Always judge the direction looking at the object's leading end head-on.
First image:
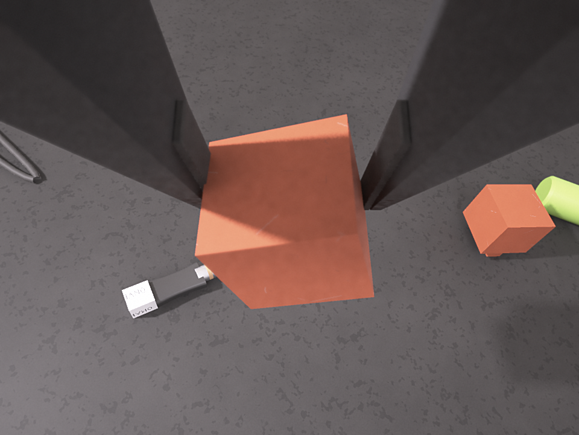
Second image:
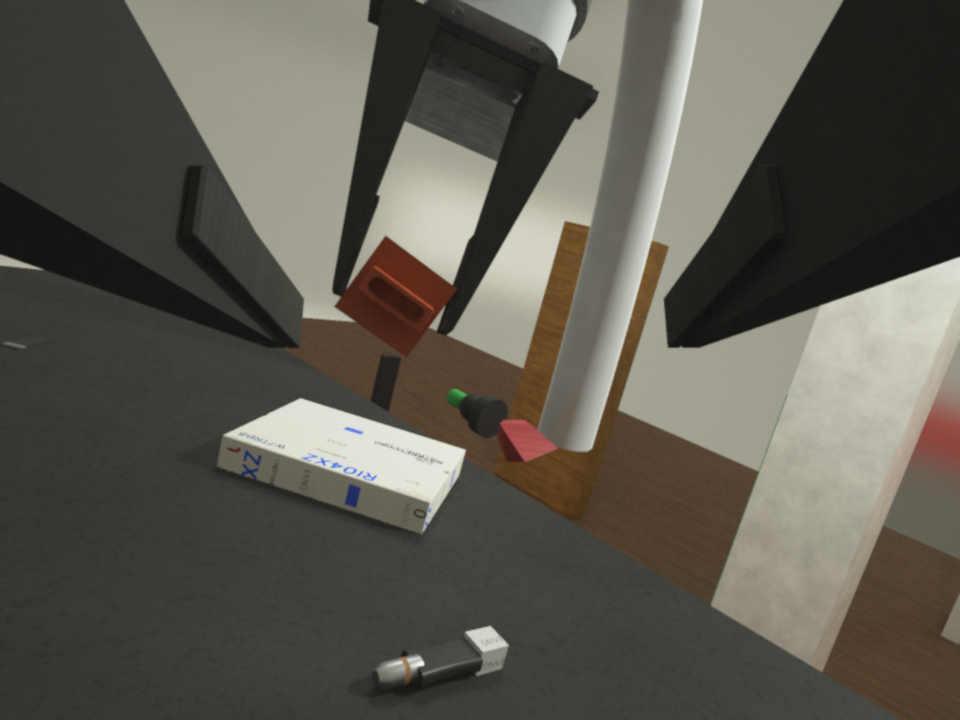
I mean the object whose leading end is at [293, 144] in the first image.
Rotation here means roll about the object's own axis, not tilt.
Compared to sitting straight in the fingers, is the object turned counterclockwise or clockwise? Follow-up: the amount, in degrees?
Clockwise, 15°
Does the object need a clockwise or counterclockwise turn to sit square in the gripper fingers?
Counterclockwise
